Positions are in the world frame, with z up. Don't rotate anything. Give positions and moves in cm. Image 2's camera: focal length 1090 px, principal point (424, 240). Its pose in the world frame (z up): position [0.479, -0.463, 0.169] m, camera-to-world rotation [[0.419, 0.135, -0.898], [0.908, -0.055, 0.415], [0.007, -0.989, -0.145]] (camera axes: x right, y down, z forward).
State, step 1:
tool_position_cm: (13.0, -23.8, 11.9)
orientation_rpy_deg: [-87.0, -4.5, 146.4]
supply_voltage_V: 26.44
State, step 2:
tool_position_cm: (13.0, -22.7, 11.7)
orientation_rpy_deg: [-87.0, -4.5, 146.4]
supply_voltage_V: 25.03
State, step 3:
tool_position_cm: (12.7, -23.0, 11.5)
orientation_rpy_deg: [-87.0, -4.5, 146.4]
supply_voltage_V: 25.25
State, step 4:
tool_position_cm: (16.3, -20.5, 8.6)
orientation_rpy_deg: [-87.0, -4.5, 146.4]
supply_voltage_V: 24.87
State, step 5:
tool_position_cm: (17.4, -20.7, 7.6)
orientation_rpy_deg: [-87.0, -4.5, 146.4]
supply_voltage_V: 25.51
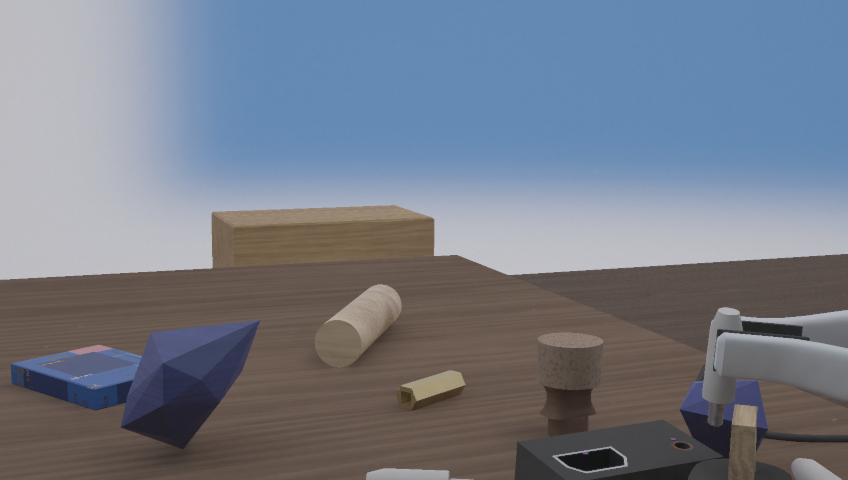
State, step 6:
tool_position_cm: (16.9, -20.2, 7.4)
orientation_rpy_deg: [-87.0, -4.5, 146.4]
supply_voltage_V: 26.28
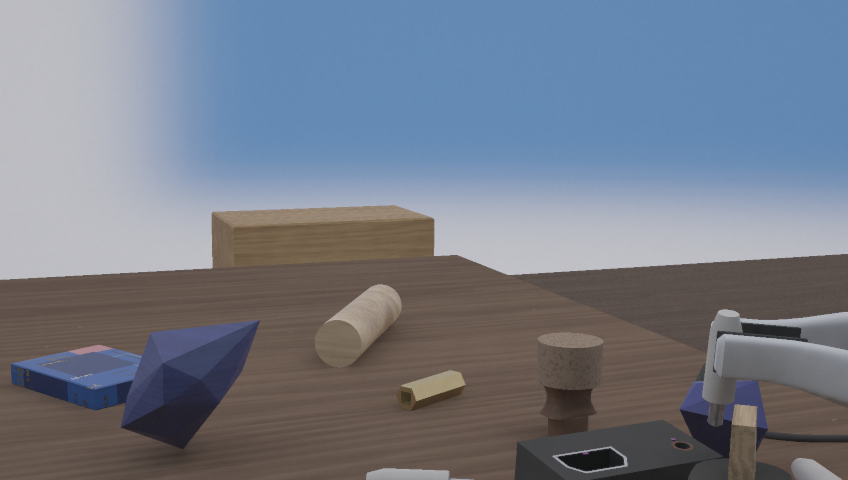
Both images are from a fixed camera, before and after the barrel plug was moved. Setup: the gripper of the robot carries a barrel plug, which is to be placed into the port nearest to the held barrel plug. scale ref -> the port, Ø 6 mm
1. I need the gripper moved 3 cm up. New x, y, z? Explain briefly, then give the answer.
Now at (16.9, -20.2, 7.4)
Move by (0.0, 0.0, 3.0)
x: 16.9 + 0.0 = 16.9
y: -20.2 + 0.0 = -20.2
z: 7.4 + 3.0 = 10.4
So: (16.9, -20.2, 10.4)

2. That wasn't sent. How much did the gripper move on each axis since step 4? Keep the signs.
(0.6, 0.3, -1.2)

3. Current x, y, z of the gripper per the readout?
(16.9, -20.2, 7.4)
